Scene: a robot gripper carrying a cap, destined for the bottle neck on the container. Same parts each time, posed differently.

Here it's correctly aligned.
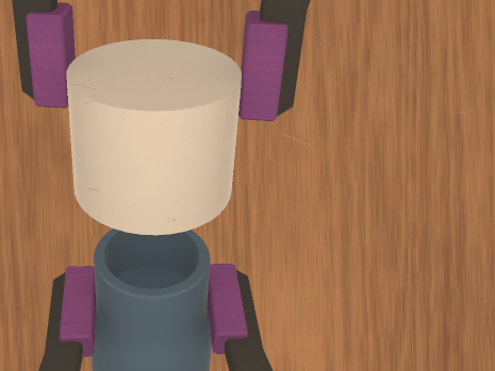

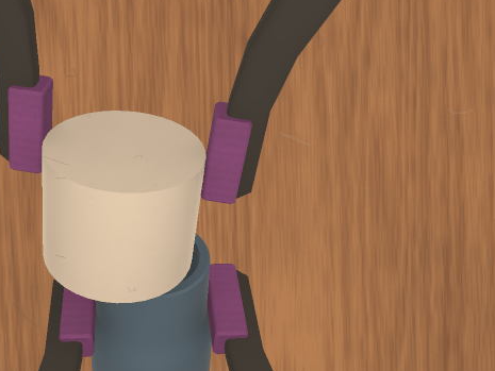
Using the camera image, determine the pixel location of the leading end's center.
[117, 249]

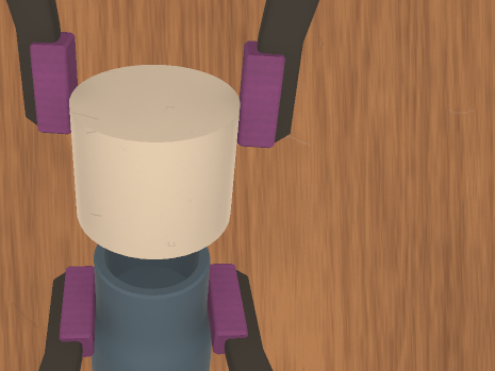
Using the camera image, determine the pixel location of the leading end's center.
[153, 207]

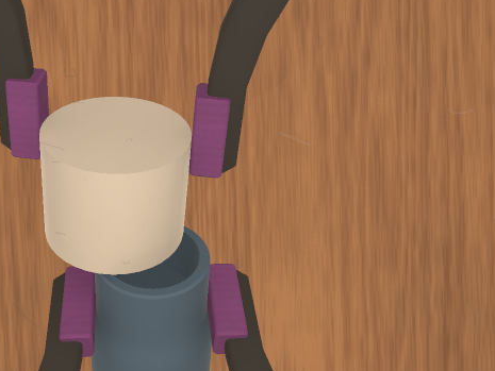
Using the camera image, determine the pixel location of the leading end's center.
[114, 226]

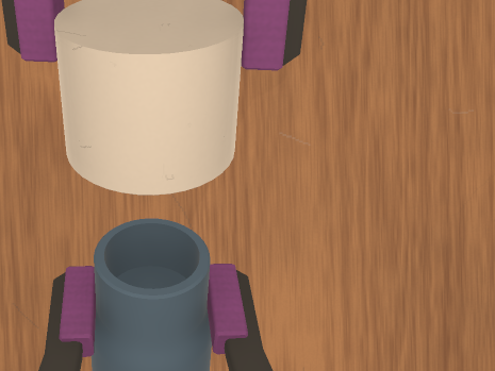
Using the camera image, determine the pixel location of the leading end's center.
[150, 145]

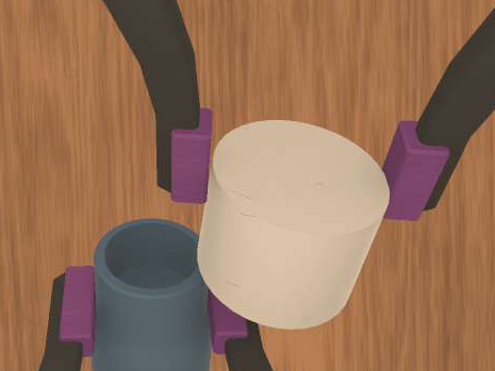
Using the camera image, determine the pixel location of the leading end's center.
[272, 263]

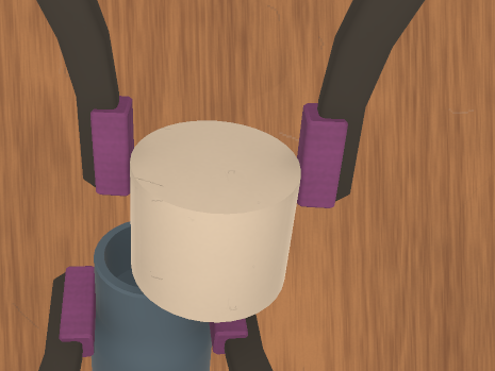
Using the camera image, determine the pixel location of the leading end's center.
[207, 263]

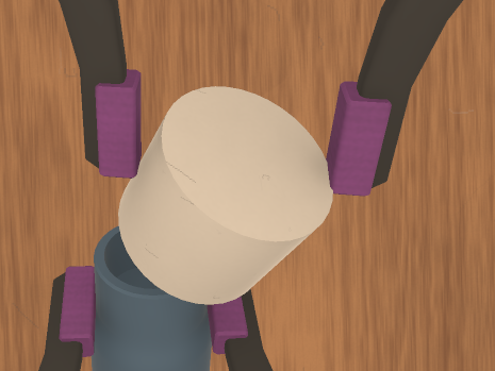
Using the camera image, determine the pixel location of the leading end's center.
[193, 228]
